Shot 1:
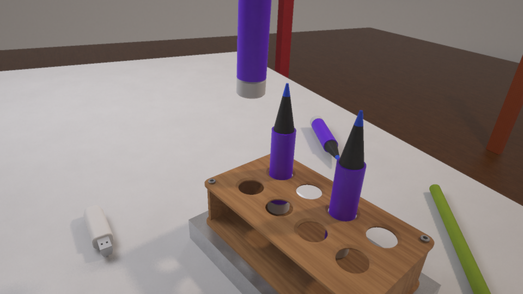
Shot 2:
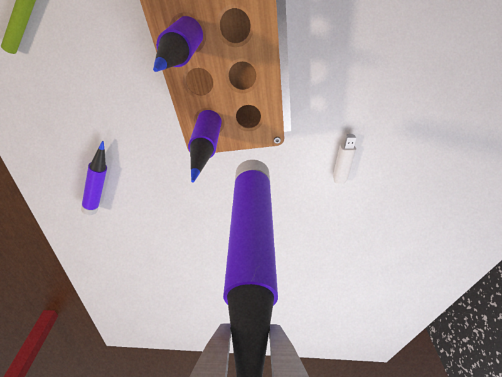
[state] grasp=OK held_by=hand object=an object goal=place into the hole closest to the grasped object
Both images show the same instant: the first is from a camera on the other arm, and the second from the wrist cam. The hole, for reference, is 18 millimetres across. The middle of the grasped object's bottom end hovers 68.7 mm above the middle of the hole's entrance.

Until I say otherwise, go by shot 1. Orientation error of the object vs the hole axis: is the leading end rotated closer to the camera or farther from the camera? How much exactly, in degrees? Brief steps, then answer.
If it were straight, the object would be seen about 70° from end-on
It's seen about 69° from end-on
Its rear end leans 70 - 69 = 1° closer to the camera, so its leading end points farther from the camera
Answer: Farther, 1°

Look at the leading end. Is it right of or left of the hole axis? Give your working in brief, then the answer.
Leading end at (250, 93), hole at (251, 186)
Gap along the axis ≈ 68.7 mm
Pushed straight in, it lands at (248, 188)
Its miss has a component of 2.4 px left
Scale that way ≈ 1.45 px/mm
Offset = 2.4 / 1.45 = 1.7 mm
Answer: Left

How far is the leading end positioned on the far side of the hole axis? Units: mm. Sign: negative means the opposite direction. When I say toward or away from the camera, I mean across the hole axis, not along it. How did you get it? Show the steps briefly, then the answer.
Shot 1: leading end at (250, 93), hole at (251, 186)
Shot 2: leading end at (252, 172), hole at (248, 117)
Let g be the gap along the axis, d the offset away from shot 1's camera, and s the offset to the right in shot 1
s ≈ -1.6 mm
In shot 1 it looks 54.3 mm out along the axis: 0.82 g + 0.57 d = 54.3
In shot 2 it looks 3.2 mm across the axis (right is positive): -0.5 d - 0.87 s = 3.2
Solving: g = 68.7 mm, d = -3.6 mm
Answer: -3.6

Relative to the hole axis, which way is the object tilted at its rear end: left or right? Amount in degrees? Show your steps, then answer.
Leading end at (250, 93)
50 mm back along its center line: (254, 3)
If it were straight, that would be at (252, 2)
The difference has a component of 2.2 px right
At about 1.92 px/mm, that's 2.2 / 1.92 = 1.1 mm
Its rear end leans asin(1.1 / 50) = 1° that way, so its leading end points left
Answer: Right, 1°
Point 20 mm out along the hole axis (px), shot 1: (251, 161)
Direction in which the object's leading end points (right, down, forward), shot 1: [-0.06, 0.86, 0.50]
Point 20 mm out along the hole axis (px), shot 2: (247, 131)
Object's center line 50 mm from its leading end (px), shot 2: (251, 249)
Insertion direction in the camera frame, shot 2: [0.02, -0.63, 0.77]
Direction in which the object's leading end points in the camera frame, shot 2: [0.02, -0.61, 0.80]
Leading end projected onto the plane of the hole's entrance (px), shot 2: (253, 114)
